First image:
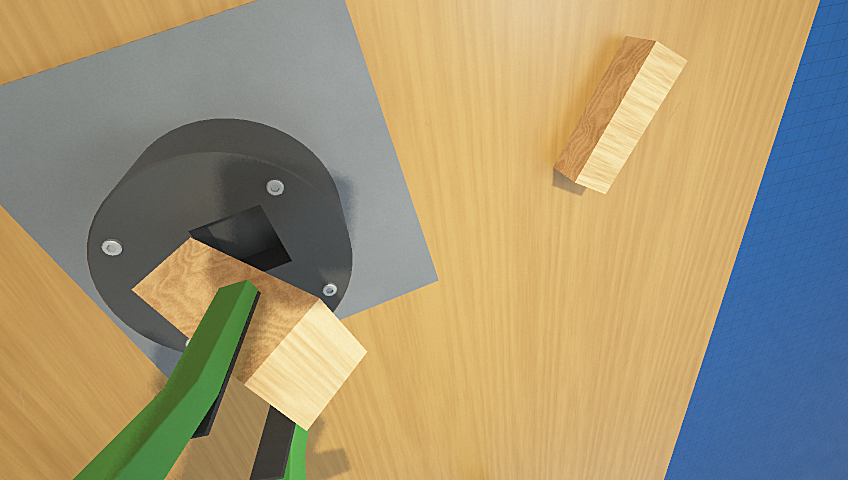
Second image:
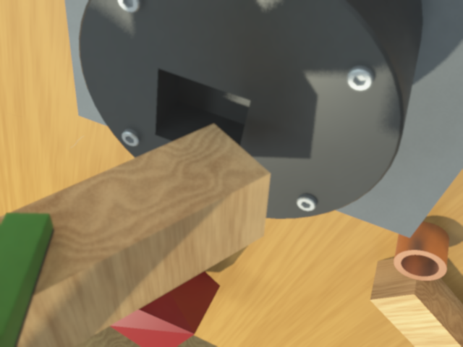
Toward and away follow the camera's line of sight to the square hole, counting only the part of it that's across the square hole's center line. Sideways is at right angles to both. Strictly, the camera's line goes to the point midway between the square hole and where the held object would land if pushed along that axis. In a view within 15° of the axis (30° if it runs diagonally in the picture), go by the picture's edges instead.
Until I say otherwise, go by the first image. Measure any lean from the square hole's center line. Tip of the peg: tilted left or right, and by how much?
Left by 25°
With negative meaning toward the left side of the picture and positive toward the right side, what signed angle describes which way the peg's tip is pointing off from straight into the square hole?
-25°
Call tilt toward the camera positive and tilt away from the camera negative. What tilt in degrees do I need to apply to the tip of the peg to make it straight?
+24°
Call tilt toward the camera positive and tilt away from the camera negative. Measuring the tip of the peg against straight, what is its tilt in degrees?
-24°
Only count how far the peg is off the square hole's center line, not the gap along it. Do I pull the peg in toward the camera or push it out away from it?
Pull it in toward the camera, 10.3 mm.
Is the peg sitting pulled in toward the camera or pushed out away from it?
Pushed out away from the camera, 10.3 mm.
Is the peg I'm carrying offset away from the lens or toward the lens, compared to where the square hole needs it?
It's offset away from the lens.
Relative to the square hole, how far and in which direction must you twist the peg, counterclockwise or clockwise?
Twist it 10° clockwise.
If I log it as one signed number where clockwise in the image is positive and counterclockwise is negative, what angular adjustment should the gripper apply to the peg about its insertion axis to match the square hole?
10°
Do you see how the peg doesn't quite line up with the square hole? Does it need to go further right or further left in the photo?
It needs to go further right.
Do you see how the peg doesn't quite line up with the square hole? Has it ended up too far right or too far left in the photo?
It's ended up too far left.
